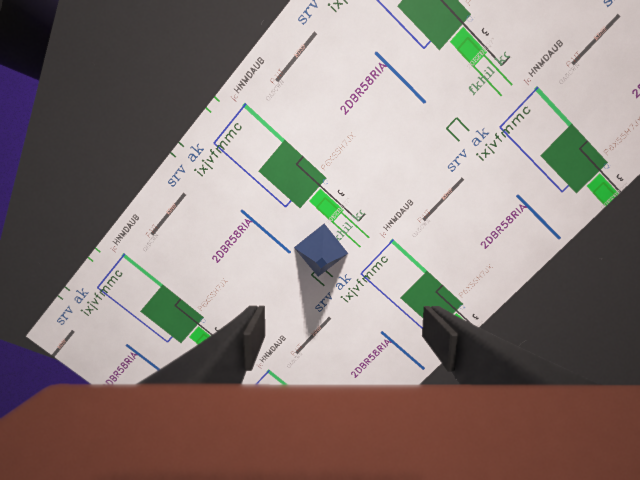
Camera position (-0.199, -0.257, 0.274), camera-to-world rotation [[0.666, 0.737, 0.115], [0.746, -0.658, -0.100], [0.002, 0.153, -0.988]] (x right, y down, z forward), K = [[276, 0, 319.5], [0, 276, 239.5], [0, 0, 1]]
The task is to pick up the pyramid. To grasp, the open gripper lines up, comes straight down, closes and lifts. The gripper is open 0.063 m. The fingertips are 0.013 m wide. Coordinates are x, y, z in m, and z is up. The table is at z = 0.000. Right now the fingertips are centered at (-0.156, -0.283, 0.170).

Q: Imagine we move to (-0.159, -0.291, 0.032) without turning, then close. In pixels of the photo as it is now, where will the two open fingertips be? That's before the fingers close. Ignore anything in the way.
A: (286, 256) and (357, 256)

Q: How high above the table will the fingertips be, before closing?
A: 0.032 m

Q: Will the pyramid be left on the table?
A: No
